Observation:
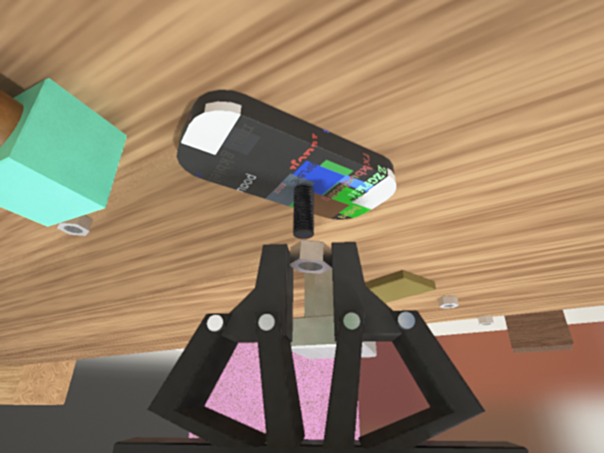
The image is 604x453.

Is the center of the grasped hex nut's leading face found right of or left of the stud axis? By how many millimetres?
3.0 mm right

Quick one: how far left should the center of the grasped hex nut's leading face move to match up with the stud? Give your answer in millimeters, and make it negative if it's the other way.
3.0

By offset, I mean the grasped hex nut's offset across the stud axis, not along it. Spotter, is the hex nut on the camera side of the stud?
Yes

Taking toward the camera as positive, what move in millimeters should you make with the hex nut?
-3.2 mm

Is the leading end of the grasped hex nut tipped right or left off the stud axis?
Right
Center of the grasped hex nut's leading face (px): (311,248)
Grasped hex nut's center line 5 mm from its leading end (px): (310,261)
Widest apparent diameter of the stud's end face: 21 px
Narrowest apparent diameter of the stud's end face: 9 px
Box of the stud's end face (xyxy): [292, 230, 314, 239]
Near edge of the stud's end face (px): (303,230)
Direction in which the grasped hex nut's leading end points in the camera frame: [0.08, -0.89, 0.44]
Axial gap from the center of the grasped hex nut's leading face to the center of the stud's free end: 6.6 mm
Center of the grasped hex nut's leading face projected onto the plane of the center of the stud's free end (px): (311,231)
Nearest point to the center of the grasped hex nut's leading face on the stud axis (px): (303,251)
